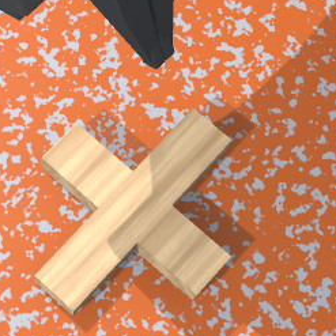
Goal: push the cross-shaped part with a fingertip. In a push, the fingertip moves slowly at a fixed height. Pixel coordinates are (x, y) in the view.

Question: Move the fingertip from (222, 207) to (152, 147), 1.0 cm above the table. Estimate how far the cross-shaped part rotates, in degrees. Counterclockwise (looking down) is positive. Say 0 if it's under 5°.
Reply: 32
